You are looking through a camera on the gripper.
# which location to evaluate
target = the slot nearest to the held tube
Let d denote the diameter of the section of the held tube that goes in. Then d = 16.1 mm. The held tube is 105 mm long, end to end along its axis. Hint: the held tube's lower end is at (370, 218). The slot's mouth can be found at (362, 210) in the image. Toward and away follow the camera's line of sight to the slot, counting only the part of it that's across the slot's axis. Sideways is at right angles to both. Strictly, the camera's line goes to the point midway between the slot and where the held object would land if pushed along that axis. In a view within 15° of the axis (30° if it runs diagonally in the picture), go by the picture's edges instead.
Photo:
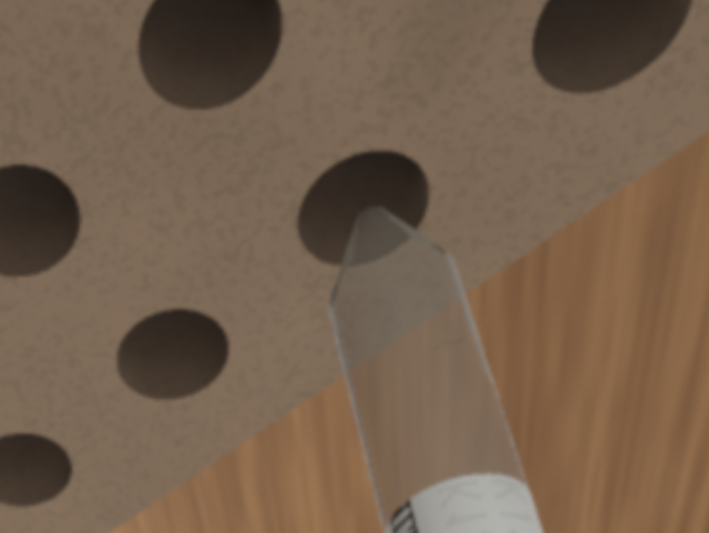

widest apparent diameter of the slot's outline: 141 px
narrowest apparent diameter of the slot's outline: 105 px
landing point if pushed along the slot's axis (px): (362, 183)
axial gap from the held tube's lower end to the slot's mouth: 8 mm

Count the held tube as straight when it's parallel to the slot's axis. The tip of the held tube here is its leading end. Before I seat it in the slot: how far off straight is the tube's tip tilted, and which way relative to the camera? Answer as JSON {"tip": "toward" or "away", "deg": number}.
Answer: {"tip": "toward", "deg": 6}

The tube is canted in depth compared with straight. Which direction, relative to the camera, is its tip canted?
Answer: Toward the camera
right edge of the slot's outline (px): (428, 184)

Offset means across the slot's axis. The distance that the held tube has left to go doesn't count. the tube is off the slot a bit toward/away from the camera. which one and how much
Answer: toward, 4 mm

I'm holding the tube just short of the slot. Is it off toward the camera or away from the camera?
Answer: It's off toward the camera.
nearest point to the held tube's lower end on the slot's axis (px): (371, 246)

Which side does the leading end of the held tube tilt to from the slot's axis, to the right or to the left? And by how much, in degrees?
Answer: left, 1 degree

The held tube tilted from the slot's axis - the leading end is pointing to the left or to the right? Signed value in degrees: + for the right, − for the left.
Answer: -1
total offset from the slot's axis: 4 mm
